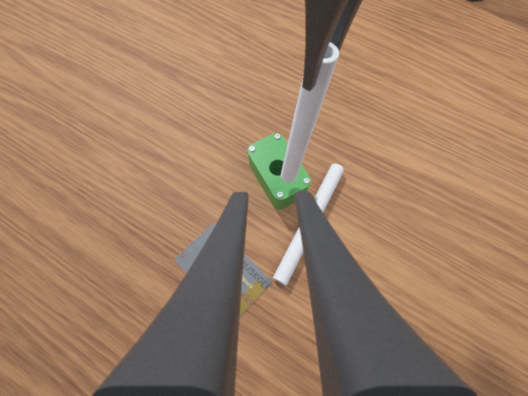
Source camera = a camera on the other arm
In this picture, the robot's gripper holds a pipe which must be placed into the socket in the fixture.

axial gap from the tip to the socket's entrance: 17.5 mm
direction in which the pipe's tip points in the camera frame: [-0.05, 0.37, 0.93]
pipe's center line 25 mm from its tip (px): [292, 162]
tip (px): [288, 175]
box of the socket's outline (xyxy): [268, 159, 286, 175]

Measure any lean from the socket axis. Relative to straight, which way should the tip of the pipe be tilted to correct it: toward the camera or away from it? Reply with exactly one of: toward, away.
away

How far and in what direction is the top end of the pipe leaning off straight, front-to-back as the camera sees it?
2° away from the camera
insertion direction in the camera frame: [0.01, 0.34, 0.94]
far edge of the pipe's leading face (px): [289, 168]
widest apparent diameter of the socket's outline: 18 px
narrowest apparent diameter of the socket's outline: 16 px
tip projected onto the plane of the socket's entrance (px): [287, 182]
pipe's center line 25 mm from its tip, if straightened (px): [291, 163]

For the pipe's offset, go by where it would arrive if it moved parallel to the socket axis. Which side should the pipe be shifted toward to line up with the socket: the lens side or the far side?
the far side
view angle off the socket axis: 26°
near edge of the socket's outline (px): [276, 175]

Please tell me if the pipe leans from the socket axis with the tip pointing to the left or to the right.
left

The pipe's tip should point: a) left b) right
b
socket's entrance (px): [277, 167]
